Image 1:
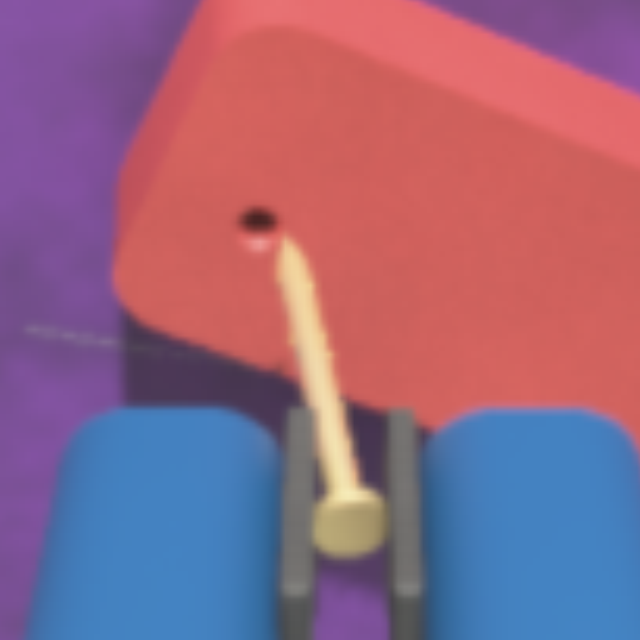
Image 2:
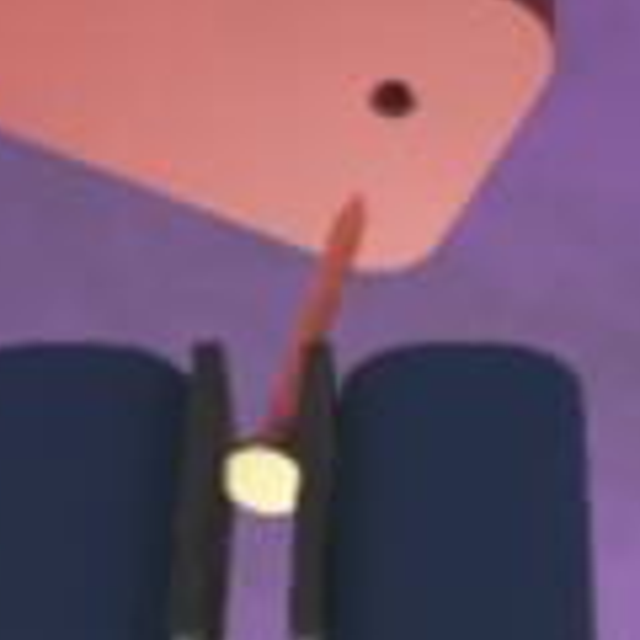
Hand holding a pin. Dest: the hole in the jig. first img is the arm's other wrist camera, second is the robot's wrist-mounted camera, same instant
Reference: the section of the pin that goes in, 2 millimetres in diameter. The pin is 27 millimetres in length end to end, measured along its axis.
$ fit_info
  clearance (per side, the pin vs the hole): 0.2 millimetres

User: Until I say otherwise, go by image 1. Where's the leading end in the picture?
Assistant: (285, 238)

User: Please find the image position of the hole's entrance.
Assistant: (258, 228)

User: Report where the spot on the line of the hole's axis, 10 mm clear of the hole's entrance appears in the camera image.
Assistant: (263, 308)

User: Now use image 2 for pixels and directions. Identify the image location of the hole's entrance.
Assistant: (392, 98)

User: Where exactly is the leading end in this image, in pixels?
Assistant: (360, 193)

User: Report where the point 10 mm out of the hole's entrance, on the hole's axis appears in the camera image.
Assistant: (379, 202)

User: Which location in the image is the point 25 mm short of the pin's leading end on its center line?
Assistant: (273, 454)

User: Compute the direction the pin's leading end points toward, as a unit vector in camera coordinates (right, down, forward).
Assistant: [0.16, -0.68, 0.72]

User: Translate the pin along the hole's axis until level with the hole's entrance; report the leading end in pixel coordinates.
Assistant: (368, 132)

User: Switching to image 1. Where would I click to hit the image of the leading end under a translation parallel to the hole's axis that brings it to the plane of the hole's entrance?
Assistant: (282, 191)

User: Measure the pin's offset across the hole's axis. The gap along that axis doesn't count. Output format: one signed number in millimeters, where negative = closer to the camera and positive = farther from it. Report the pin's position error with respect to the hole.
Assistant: -2.8

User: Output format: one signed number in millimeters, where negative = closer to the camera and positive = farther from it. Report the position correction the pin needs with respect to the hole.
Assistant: 2.8

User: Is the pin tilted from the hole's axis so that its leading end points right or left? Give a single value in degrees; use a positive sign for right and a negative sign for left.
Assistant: -5

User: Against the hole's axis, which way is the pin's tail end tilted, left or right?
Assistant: right

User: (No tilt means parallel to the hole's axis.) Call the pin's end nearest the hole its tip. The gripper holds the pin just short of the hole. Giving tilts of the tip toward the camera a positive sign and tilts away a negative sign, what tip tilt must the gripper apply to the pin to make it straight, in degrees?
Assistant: -7°

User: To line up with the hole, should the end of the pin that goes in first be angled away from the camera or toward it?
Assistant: away
